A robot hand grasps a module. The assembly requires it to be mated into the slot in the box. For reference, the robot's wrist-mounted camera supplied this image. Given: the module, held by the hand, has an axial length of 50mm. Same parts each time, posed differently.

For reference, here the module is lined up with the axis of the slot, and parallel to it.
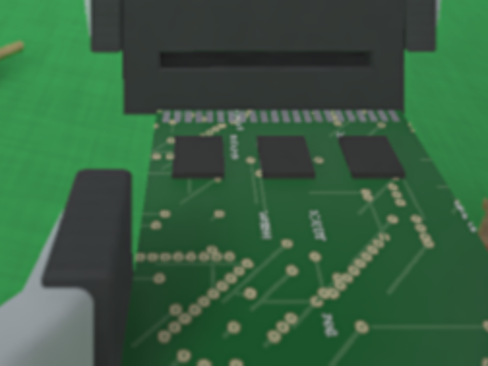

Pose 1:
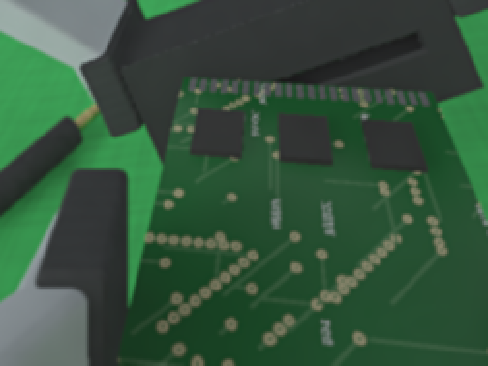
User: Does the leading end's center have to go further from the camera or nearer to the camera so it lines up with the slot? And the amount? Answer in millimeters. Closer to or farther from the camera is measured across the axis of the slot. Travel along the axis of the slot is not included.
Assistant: 0 mm

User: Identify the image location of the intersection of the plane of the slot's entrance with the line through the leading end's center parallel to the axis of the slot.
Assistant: (304, 81)

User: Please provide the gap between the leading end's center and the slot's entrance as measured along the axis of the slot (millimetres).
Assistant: 2 mm

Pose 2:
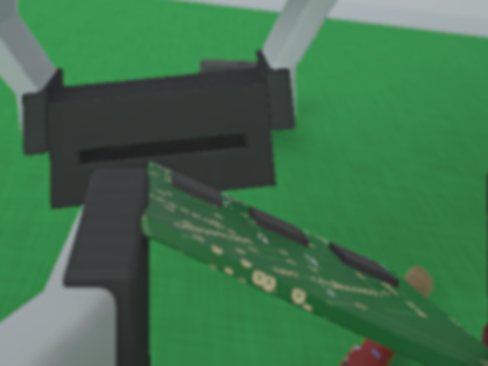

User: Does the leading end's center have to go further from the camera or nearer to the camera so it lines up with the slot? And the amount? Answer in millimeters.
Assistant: further, 9 mm

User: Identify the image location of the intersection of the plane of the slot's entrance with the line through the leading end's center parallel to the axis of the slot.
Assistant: (235, 106)

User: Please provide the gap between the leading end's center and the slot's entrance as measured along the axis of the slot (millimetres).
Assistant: 66 mm

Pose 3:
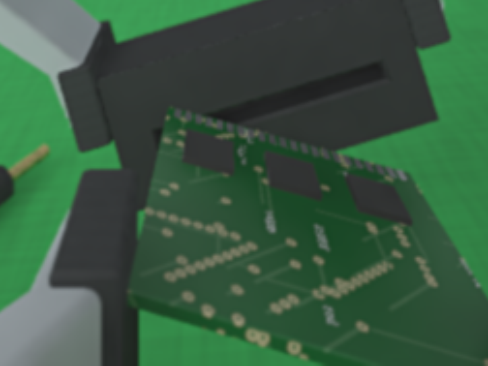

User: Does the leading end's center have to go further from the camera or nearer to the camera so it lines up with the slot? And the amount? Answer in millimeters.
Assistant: nearer, 4 mm

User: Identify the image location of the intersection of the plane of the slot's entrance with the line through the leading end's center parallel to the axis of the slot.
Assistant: (281, 122)

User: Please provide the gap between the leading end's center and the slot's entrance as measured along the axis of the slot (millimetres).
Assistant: 7 mm

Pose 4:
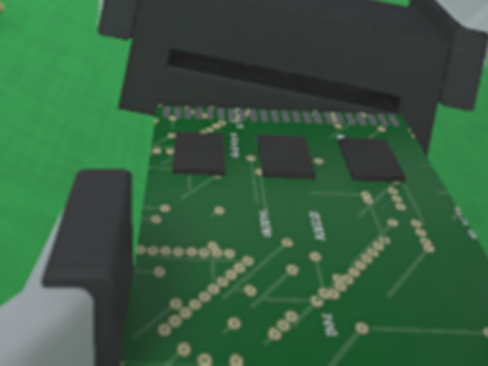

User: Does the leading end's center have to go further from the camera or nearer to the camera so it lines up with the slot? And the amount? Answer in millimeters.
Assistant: nearer, 1 mm

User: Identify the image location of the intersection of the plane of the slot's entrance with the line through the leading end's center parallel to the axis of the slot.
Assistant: (273, 90)

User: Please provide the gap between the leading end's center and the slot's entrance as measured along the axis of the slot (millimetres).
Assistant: 9 mm

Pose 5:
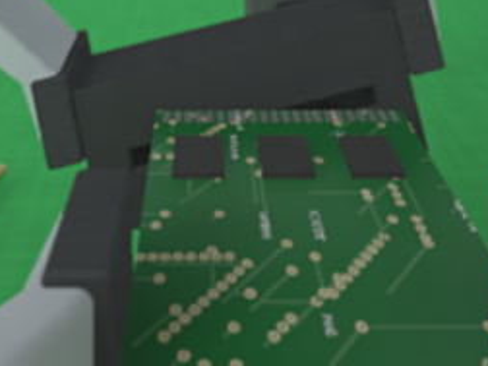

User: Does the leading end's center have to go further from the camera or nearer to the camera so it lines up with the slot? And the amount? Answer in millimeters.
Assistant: further, 2 mm

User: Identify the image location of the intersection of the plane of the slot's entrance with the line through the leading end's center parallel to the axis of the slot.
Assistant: (277, 110)

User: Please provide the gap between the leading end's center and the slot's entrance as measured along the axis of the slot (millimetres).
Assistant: 1 mm

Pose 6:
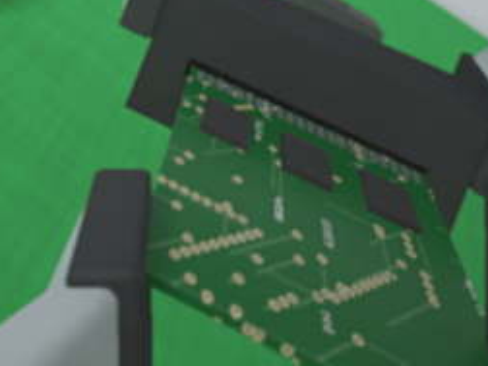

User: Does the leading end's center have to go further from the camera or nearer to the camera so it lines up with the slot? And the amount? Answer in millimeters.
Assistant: 0 mm

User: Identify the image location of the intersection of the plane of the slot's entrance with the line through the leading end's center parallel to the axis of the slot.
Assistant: (303, 120)

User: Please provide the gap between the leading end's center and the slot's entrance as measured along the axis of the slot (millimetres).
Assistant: 1 mm

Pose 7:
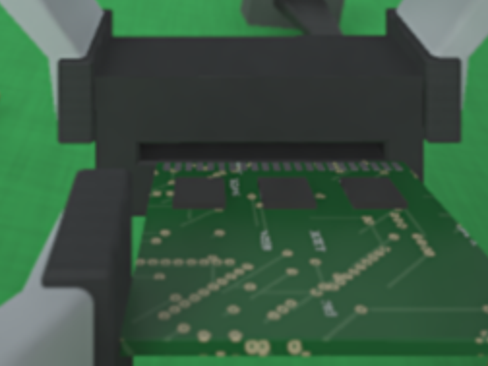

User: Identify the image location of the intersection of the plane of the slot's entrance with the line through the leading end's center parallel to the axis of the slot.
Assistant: (277, 152)

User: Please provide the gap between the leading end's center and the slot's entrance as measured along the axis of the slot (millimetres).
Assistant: 4 mm
